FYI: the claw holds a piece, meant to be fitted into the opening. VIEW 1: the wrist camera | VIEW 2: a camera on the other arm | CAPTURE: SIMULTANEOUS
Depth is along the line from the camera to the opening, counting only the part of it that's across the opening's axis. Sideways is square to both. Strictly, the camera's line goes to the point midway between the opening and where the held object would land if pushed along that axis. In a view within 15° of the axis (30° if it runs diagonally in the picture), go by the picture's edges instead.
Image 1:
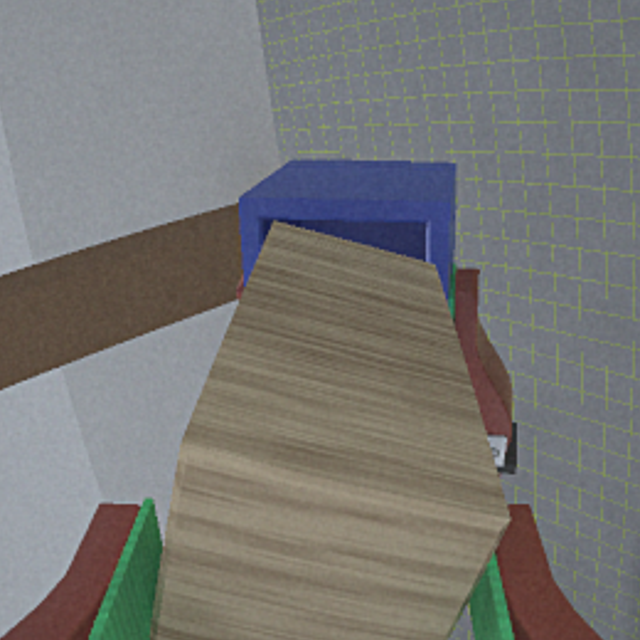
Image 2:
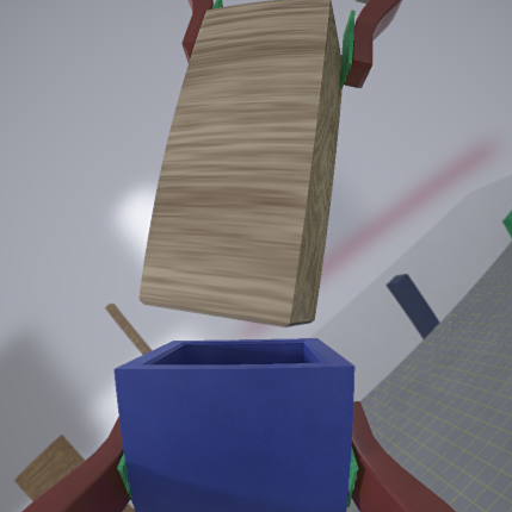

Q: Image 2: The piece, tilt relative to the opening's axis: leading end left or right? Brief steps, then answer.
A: Leading end at (236, 314)
50 mm back along its center line: (259, 158)
If it were straight, that would be at (234, 157)
The difference has a component of 25.3 px right
At about 3.17 px/mm, that's 25.3 / 3.17 = 8.0 mm
Its rear end leans asin(8.0 / 50) = 9° that way, so its leading end points left
Answer: Left
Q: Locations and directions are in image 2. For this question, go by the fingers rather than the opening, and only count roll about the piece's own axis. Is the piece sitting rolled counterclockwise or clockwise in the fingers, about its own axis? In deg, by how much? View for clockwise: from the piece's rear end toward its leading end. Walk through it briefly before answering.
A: Across its leading end, its midline runs from (179, 306) to (300, 324)
Square in the fingers, that would run from (173, 306) to (300, 323)
So it's rolled about 16° clockwise
Answer: Clockwise, 16°
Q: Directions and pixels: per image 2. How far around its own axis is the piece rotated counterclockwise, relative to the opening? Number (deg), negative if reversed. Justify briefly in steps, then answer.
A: Across its leading end, its midline runs from (179, 306) to (300, 324)
Matched to the opening, that would run from (173, 306) to (300, 323)
So it's rolled about 16° clockwise
Answer: -16
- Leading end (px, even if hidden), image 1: (333, 315)
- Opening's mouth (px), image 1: (343, 300)
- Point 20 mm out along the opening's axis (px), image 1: (329, 328)
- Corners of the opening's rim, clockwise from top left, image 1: (260, 219), (426, 224), (422, 377), (270, 368)
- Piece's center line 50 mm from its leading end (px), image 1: (325, 411)
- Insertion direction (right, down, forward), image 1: [0.18, -0.42, 0.89]
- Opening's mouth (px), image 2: (239, 350)
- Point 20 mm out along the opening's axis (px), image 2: (237, 284)
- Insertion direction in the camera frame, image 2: [0.02, 1.00, 0.08]
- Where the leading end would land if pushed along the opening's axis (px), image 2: (237, 350)
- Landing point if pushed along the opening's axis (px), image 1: (341, 300)
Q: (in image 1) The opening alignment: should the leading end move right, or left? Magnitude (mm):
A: Right, 0.5 mm
